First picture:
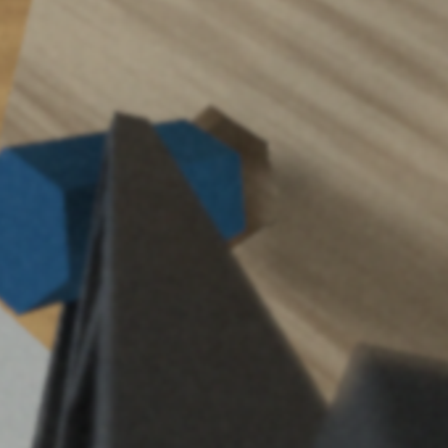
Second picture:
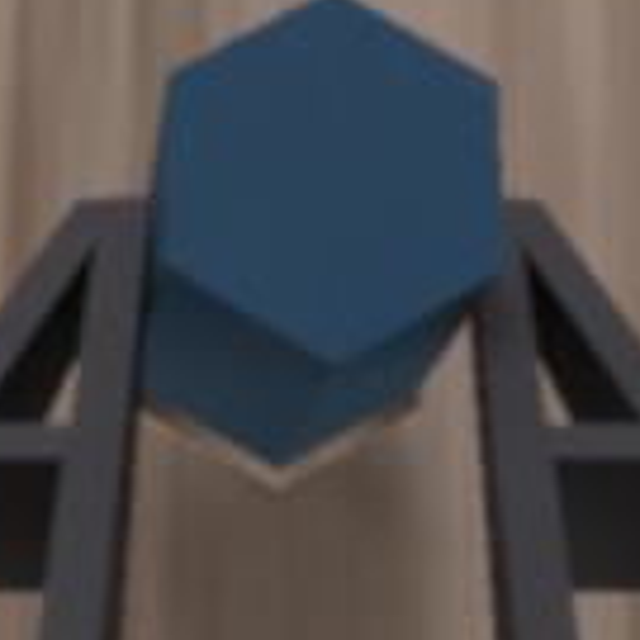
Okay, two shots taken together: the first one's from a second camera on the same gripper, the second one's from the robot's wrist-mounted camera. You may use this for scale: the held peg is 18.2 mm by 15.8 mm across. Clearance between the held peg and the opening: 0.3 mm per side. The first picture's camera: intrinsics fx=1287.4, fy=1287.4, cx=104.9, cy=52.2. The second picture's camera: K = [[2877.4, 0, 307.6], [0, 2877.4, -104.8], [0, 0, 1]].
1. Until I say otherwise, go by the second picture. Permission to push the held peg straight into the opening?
No. Tilt the held peg's rear end 5° to the left, pivoting on its tip. Then guide it straight in.
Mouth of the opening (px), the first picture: (220, 179)
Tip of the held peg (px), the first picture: (191, 190)
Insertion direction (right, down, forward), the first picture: [0.69, -0.13, 0.71]
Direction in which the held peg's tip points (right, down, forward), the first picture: [0.66, -0.06, 0.75]
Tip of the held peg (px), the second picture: (278, 310)
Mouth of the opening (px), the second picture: (279, 329)
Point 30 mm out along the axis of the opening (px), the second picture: (273, 197)
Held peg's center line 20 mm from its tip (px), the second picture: (311, 228)
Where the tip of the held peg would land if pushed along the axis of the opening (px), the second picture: (279, 332)
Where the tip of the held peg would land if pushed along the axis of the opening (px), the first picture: (221, 180)
